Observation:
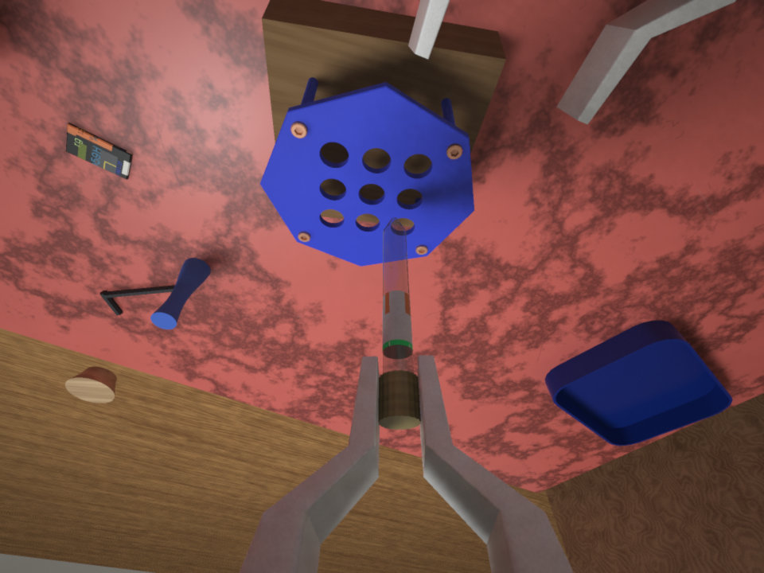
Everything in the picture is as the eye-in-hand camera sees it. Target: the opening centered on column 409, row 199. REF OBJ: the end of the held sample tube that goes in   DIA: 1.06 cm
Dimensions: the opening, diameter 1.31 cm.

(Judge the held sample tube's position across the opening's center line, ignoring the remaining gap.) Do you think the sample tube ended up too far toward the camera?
Yes

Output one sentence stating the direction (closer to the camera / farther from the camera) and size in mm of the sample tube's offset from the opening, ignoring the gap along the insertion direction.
The sample tube is 1 mm closer to the camera.

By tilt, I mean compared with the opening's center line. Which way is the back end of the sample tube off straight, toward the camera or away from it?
Toward the camera, by 2°.

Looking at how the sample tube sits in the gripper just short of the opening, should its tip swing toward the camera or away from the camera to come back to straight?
Its tip should swing 2° toward the camera.

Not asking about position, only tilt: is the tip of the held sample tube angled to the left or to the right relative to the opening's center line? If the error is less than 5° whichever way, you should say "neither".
neither

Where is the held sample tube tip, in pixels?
(394, 219)

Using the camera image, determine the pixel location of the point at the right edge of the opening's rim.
(422, 199)

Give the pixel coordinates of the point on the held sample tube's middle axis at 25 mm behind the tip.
(395, 258)

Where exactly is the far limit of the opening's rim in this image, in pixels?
(409, 209)

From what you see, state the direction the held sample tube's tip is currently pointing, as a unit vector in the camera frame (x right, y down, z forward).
[0.00, -0.78, 0.62]

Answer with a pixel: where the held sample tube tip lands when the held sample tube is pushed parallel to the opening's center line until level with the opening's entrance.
(394, 197)
